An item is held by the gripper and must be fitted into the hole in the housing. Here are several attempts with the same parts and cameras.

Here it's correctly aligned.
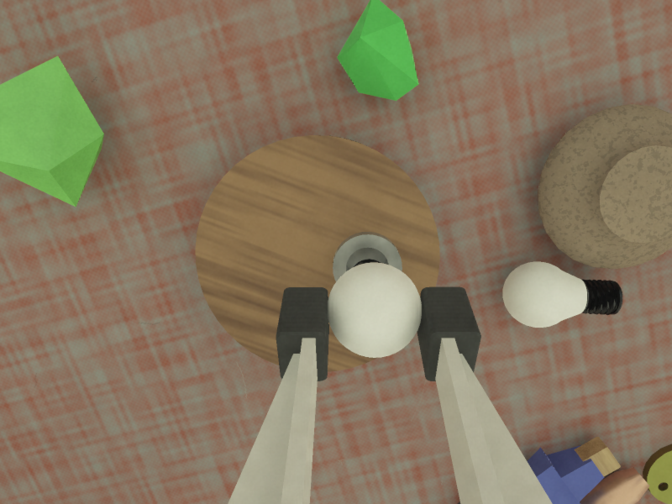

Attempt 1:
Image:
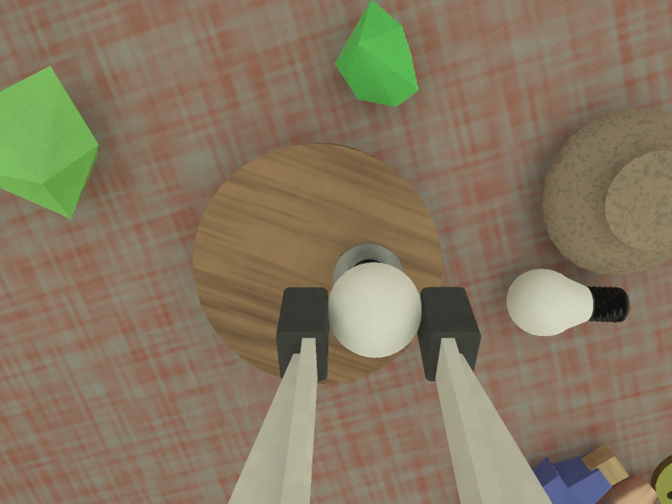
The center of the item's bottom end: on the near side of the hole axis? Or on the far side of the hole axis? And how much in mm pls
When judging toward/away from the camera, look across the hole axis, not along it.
Near side, 2 mm

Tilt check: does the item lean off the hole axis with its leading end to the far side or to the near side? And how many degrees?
0.0 degrees
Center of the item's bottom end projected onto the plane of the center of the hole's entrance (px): [367, 271]
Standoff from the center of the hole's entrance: 6 mm

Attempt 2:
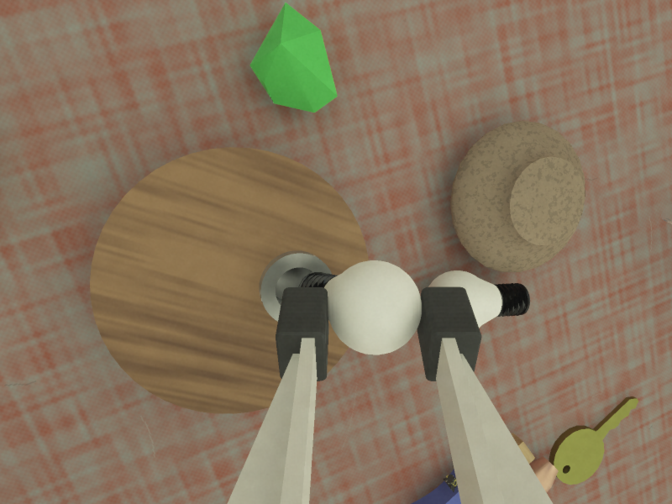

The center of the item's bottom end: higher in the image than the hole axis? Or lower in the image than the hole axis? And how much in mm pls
0 mm

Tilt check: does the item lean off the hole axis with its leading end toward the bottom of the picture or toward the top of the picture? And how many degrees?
Down, 4.3 degrees
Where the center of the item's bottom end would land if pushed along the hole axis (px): [311, 289]
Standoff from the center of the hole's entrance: 3 mm

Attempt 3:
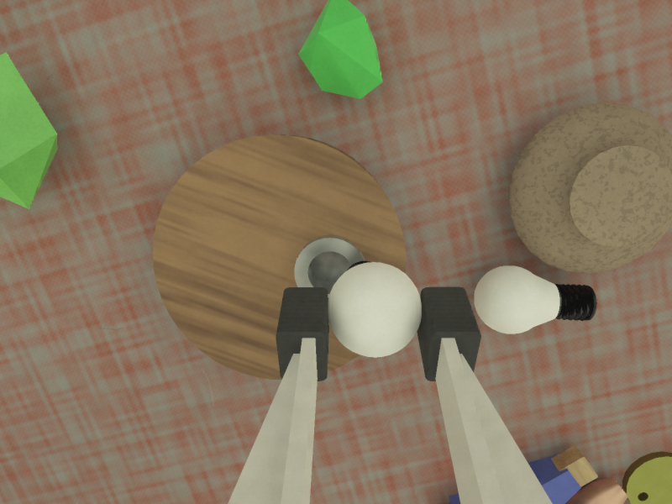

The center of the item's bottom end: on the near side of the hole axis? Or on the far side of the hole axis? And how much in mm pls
Far side, 1 mm

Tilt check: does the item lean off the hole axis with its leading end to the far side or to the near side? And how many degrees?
Far side, 1.4 degrees
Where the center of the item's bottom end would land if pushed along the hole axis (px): [363, 275]
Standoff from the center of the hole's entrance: 4 mm

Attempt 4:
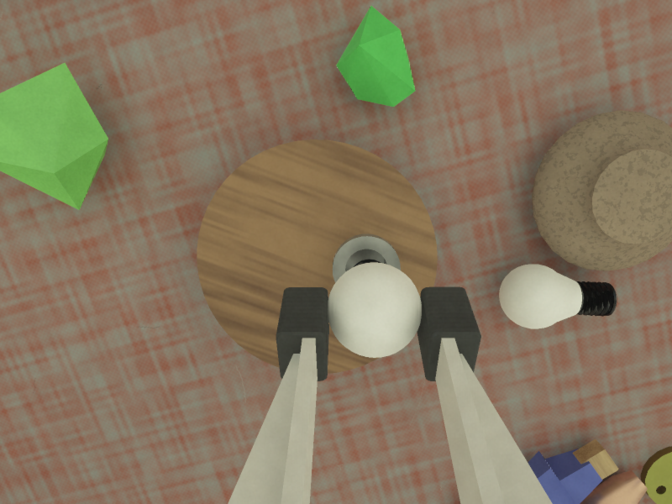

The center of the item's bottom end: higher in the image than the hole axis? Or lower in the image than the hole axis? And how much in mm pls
Higher, 1 mm

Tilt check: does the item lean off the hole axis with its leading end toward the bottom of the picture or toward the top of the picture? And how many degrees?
Up, 2.0 degrees
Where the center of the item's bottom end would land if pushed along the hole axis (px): [366, 267]

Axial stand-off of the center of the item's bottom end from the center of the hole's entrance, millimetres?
Hard to tell from nearly end-on: about 8 to 24 mm. A look from the side would settle it.

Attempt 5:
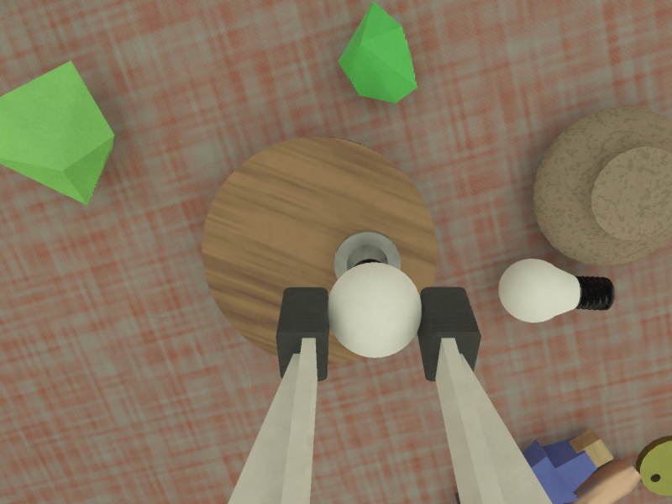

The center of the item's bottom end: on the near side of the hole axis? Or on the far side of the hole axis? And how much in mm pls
Near side, 1 mm

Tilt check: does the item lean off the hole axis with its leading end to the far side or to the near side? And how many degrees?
Far side, 0.1 degrees
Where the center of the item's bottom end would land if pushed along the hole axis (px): [367, 263]
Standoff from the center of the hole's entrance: 16 mm

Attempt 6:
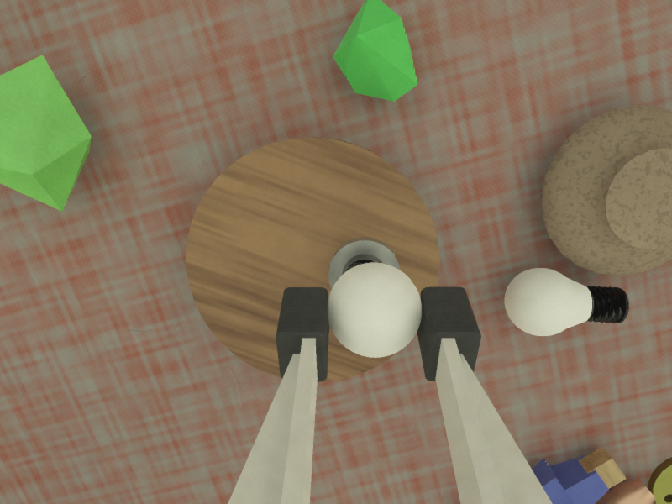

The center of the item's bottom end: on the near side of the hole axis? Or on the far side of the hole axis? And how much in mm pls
Near side, 1 mm
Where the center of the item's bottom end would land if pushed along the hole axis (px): [363, 273]
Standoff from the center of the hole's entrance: 4 mm

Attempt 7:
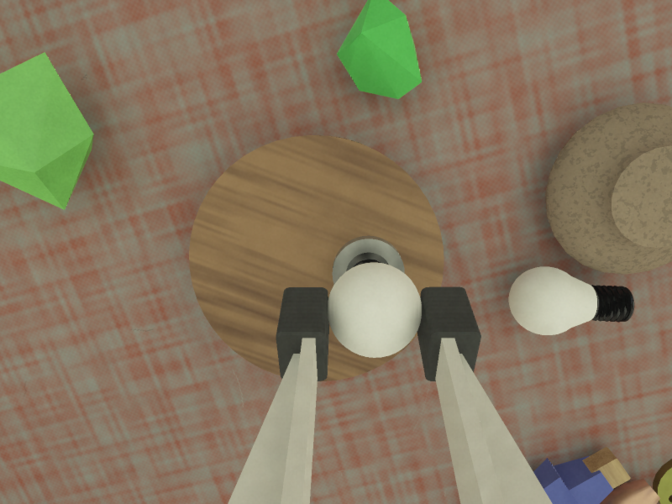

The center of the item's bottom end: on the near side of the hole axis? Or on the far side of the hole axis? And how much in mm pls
0 mm

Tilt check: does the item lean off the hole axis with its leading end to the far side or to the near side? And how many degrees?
0.0 degrees
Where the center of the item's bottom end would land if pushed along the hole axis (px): [368, 274]
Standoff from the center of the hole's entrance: 3 mm
